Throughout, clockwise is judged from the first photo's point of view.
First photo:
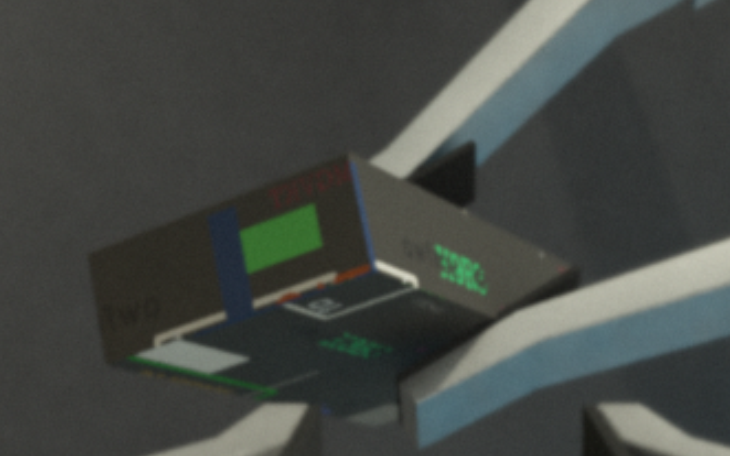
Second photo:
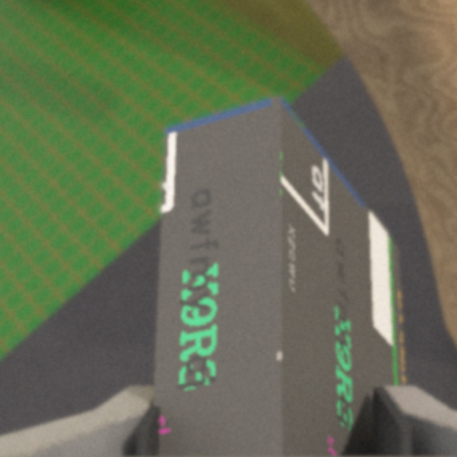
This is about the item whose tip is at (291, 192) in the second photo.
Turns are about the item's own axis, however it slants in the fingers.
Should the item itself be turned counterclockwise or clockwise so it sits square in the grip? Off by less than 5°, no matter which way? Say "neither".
Counterclockwise

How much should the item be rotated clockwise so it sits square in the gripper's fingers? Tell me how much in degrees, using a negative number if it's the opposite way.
-26

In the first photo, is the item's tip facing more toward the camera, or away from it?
Toward
